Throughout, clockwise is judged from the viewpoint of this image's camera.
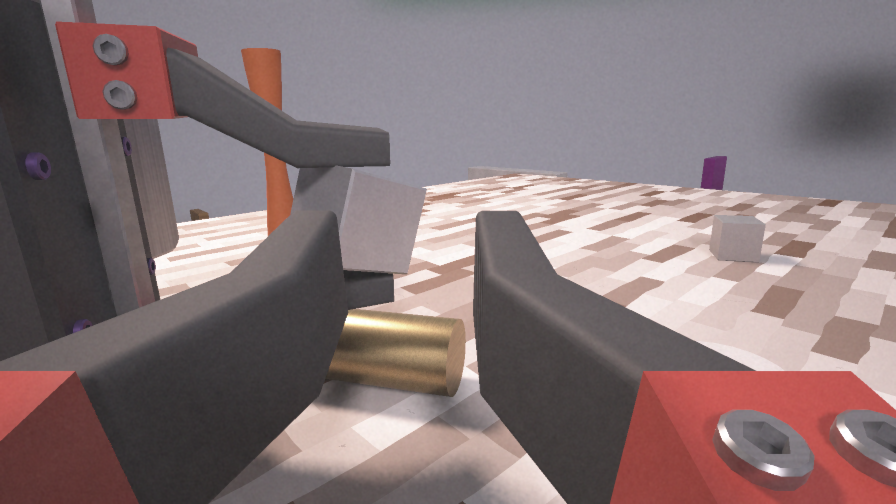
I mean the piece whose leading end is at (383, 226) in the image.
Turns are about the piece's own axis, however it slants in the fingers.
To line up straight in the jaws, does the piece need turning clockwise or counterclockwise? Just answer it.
Counterclockwise

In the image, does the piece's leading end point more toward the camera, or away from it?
Toward
